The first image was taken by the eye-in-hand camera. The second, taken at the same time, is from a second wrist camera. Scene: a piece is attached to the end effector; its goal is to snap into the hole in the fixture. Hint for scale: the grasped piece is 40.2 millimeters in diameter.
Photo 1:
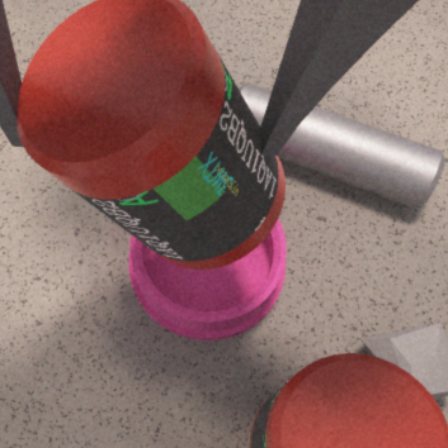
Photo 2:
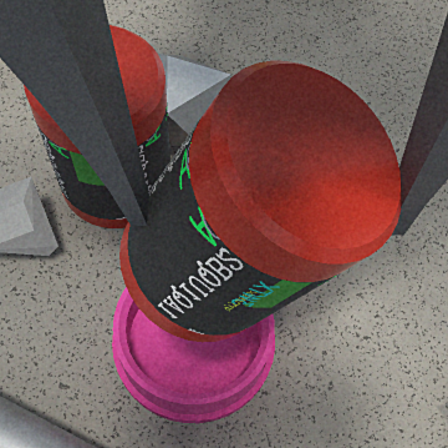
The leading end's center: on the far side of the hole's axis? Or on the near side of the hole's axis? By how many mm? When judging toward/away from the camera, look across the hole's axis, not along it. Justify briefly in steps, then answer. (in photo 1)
Photo 1: leading end at (211, 198), hole at (207, 245)
Photo 2: leading end at (195, 267), hole at (194, 324)
Let g be the gap along the axis, d the offset away from photo 1's camera, and s the offset to the right in photo 1
s ≈ 0.1 mm
In photo 1 it looks 12.3 mm out along the axis: 0.34 g + 0.94 d = 12.3
In photo 2 it looks 14.6 mm out along the axis: 0.33 g - 0.93 d + 0.14 s = 14.6
Solving: g = 40.1 mm, d = -1.4 mm
Final answer: near side, 1.4 mm
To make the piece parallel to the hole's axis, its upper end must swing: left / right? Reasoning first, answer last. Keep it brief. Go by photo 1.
Leading end at (211, 198)
50 mm back along its center line: (121, 99)
If it were straight, that would be at (218, 90)
The difference has a component of 97.3 px left
At about 5.23 px/mm, that's 97.3 / 5.23 = 18.6 mm
Its upper end leans asin(18.6 / 50) = 22° that way, so its leading end points right
Final answer: right
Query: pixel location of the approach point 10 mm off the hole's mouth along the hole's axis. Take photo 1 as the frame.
(208, 234)
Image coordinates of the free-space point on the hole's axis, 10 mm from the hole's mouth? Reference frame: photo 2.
(194, 313)
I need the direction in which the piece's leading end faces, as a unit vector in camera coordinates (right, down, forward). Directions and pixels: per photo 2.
[-0.46, 0.30, 0.84]
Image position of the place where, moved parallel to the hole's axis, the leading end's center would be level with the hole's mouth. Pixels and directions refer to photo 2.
(195, 320)
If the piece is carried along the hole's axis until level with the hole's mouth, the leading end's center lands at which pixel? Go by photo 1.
(207, 249)
